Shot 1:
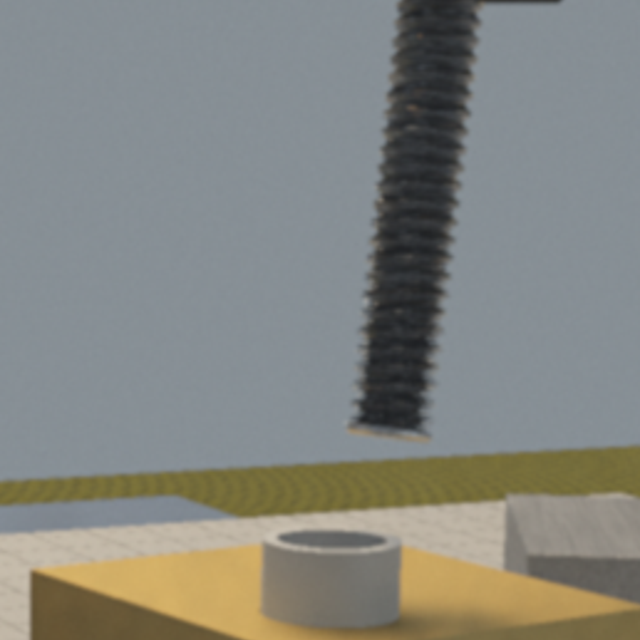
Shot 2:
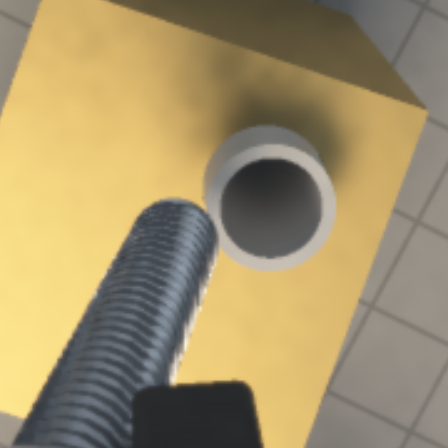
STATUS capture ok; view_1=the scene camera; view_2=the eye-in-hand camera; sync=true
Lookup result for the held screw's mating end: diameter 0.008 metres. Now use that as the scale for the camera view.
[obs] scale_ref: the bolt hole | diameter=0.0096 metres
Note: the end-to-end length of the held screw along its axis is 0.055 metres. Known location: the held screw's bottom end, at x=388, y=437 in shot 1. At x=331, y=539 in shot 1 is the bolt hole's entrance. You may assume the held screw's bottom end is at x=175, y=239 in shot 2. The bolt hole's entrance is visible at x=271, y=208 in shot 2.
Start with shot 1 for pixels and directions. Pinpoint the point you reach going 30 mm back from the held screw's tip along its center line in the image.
x=428, y=101
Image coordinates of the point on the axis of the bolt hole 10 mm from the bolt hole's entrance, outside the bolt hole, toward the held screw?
x=335, y=423
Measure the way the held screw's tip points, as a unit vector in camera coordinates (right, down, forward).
[-0.12, 0.99, 0.00]
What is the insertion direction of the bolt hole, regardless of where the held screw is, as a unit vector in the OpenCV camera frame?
[-0.02, 0.99, 0.16]
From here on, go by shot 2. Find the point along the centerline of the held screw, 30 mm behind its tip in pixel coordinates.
x=104, y=398
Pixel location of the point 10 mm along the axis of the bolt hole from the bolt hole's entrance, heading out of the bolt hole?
x=282, y=245
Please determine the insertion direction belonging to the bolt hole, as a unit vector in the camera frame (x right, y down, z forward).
[-0.05, -0.09, 0.99]
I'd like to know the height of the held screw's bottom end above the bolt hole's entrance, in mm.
7.9 mm
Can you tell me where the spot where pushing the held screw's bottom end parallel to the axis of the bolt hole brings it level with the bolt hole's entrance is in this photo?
x=173, y=210
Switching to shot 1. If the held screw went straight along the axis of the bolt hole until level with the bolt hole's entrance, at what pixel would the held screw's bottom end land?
x=385, y=525
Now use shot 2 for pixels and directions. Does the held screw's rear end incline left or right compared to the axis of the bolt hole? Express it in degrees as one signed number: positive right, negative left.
-10.9
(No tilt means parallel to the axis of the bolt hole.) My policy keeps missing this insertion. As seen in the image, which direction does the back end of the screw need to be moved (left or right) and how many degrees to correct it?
Right, 10.9 degrees
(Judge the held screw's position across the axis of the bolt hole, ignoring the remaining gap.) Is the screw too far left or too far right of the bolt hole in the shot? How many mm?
Left, 8.9 mm
